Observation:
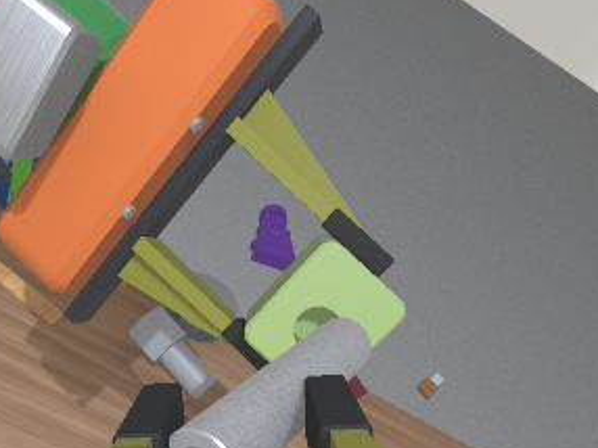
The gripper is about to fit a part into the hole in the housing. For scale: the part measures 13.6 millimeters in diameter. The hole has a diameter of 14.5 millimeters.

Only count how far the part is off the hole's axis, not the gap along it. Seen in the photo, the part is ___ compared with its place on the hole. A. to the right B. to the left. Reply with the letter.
A
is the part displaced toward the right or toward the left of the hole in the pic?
toward the right
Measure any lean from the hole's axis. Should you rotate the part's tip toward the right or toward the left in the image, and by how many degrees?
Toward the left, 26°
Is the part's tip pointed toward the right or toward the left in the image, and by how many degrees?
Toward the right, 26°
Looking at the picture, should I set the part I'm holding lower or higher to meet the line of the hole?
lower
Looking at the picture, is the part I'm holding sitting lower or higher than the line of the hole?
higher
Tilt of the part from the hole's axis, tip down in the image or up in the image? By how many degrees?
4° up
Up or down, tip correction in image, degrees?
Down 4°
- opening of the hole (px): (317, 330)
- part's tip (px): (343, 344)
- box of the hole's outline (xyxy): [293, 306, 342, 353]
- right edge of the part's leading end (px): (371, 349)
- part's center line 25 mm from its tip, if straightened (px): (358, 379)
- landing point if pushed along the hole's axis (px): (329, 314)
